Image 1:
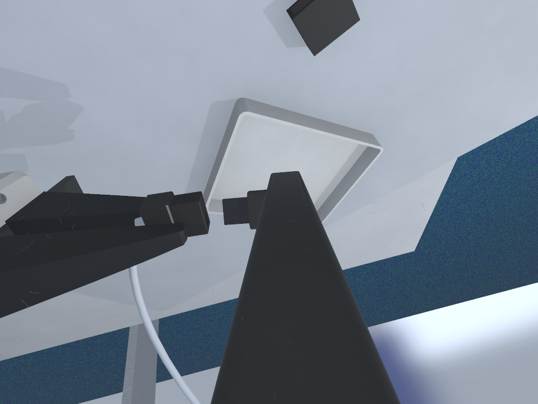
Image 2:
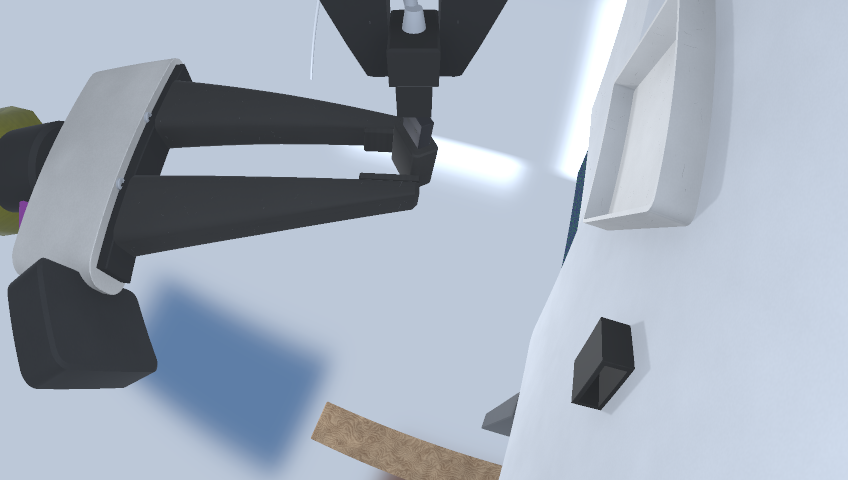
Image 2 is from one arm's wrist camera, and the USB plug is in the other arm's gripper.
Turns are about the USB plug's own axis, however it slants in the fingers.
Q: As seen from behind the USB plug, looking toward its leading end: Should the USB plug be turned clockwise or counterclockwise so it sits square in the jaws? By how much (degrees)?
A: Counterclockwise, 27°

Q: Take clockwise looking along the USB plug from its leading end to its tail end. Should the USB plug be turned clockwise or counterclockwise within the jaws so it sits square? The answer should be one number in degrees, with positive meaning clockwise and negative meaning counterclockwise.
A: +27

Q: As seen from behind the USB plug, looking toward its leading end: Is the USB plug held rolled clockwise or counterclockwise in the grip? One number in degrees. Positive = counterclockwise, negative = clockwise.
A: -27
